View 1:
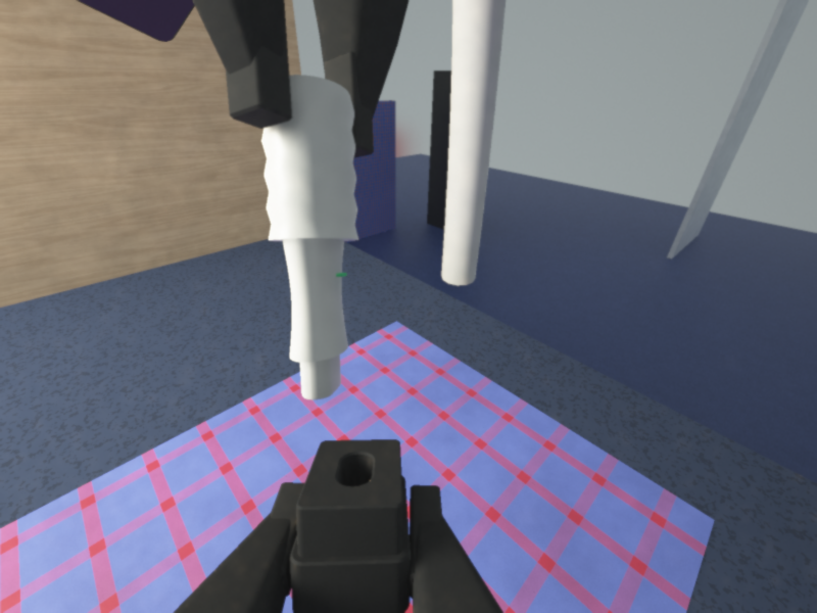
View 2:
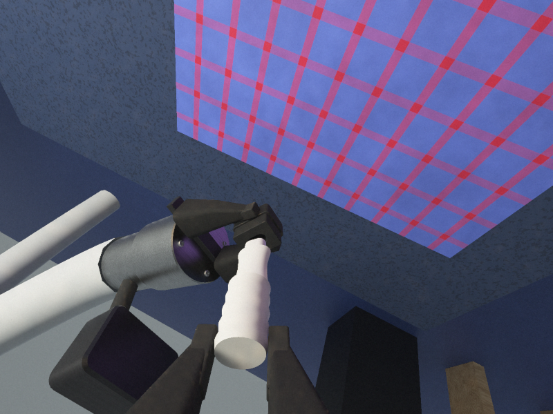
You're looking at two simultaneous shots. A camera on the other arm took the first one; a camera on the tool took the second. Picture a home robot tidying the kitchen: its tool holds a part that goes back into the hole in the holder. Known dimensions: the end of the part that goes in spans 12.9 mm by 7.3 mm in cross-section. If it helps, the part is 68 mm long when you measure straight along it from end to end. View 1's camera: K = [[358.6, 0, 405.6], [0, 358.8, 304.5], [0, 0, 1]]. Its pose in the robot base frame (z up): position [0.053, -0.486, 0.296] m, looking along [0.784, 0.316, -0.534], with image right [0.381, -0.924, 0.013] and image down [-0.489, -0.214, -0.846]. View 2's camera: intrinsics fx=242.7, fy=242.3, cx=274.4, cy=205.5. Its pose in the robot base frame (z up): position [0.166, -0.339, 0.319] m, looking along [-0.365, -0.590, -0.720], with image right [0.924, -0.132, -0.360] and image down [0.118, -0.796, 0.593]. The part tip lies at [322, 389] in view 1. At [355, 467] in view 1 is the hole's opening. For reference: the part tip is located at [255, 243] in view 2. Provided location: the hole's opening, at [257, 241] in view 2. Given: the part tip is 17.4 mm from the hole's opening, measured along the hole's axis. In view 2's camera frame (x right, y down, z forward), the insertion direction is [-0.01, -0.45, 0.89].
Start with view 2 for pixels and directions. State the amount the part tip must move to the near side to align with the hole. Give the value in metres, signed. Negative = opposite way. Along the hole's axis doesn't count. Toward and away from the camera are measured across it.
-0.0100
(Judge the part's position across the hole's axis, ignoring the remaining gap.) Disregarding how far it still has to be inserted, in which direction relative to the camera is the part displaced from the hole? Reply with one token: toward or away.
toward
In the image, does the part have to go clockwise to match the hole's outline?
No.
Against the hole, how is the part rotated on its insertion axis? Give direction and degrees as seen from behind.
Clockwise 11°
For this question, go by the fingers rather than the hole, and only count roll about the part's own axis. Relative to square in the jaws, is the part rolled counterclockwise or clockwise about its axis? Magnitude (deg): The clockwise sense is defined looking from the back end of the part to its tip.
counterclockwise, 21°
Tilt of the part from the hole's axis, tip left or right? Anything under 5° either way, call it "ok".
ok
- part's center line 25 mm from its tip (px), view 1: [317, 288]
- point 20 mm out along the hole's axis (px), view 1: [354, 387]
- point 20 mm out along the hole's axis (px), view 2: [255, 259]
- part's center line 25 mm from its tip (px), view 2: [251, 272]
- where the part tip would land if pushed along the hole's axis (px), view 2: [257, 228]
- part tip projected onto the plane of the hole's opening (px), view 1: [324, 456]
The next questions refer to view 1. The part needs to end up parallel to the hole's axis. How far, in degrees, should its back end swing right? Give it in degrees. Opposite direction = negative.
1
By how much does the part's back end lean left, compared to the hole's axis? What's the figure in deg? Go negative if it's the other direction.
1
